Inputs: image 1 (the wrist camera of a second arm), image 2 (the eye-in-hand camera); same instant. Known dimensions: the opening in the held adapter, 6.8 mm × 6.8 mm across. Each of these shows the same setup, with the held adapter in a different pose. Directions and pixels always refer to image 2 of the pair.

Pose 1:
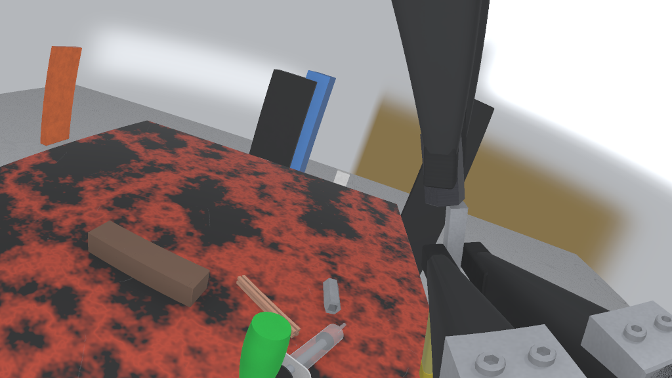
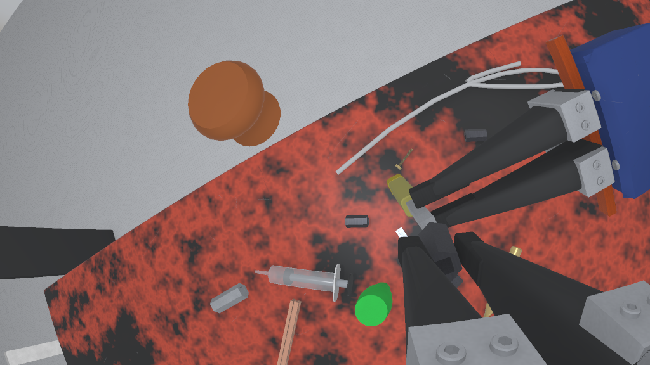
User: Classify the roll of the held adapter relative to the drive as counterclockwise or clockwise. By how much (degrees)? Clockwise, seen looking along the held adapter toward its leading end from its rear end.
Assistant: Clockwise, 3 degrees
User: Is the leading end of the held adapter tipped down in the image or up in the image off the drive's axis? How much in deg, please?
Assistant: Up, 8 degrees
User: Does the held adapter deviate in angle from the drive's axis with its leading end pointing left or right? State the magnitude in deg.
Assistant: Right, 5 degrees
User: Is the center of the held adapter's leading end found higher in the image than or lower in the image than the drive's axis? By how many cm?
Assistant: Lower, 0.4 cm
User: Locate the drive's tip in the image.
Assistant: (429, 225)

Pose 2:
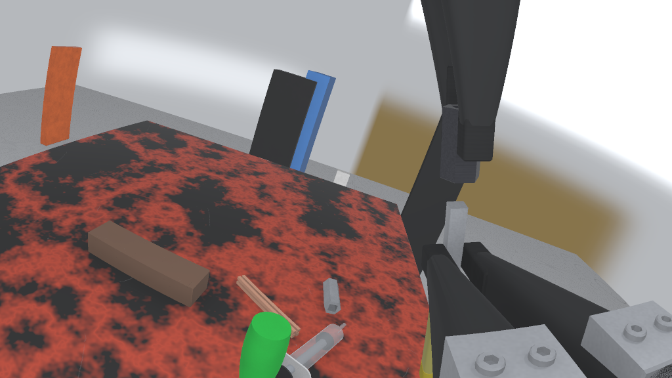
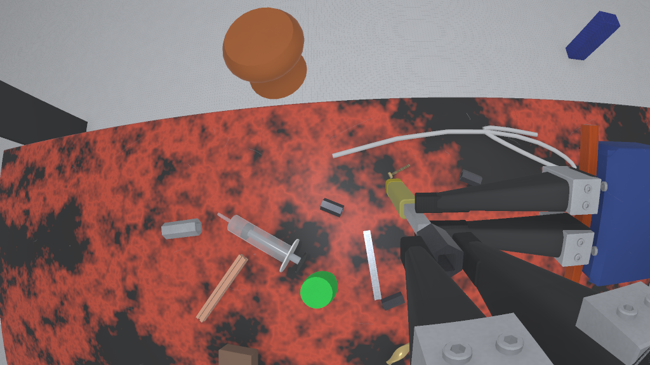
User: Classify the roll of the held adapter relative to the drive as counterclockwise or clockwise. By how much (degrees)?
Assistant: 0 degrees
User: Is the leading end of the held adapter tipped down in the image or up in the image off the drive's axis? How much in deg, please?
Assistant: 0 degrees
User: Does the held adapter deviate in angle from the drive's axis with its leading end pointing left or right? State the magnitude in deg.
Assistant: 0 degrees
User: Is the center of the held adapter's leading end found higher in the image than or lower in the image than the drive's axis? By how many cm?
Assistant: 0.0 cm
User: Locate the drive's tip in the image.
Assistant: (424, 230)

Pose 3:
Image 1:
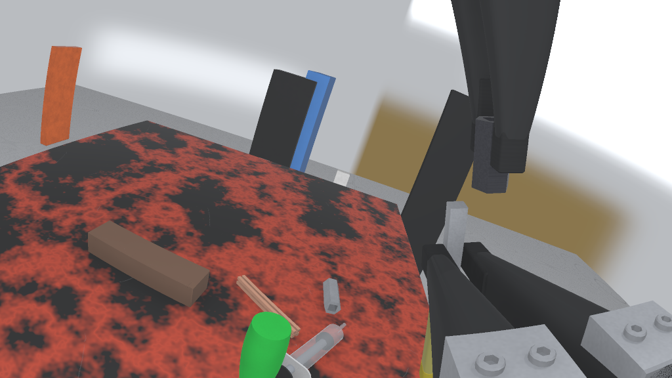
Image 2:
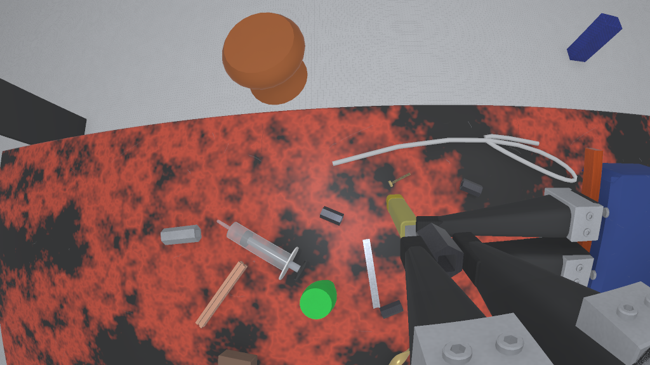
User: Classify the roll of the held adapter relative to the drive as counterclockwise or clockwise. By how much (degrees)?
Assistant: Counterclockwise, 1 degree
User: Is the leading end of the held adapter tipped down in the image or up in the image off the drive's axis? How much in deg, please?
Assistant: Up, 1 degree
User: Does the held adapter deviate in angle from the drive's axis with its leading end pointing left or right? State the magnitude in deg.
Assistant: 0 degrees
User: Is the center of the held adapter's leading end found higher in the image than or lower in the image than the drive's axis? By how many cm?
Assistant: Higher, 1.2 cm
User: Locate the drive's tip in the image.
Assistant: (425, 257)

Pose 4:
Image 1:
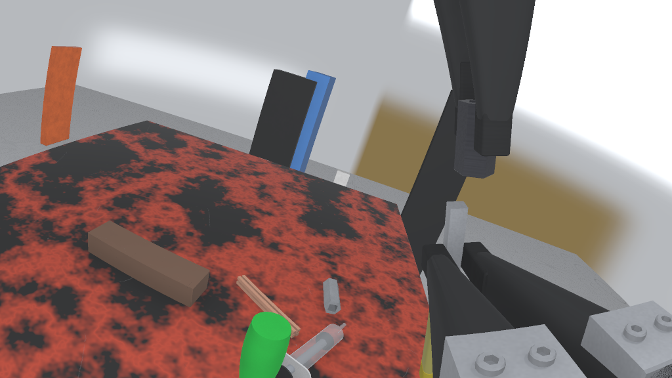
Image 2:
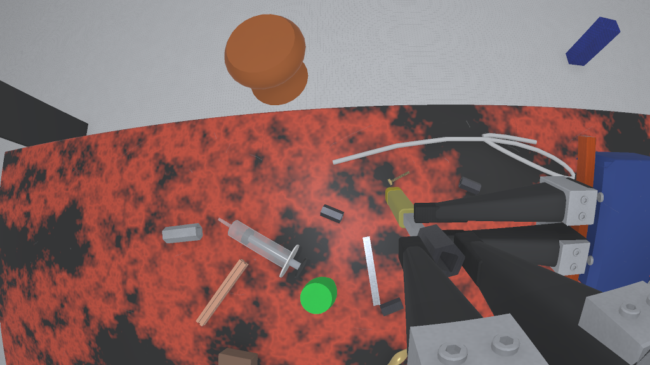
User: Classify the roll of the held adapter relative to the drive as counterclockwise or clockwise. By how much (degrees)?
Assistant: Clockwise, 20 degrees
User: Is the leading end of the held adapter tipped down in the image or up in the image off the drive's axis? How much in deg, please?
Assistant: Down, 1 degree
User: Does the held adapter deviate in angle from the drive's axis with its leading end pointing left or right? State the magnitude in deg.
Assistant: 0 degrees
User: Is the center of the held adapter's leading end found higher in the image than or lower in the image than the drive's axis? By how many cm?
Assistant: Higher, 0.5 cm
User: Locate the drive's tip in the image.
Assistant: (423, 240)
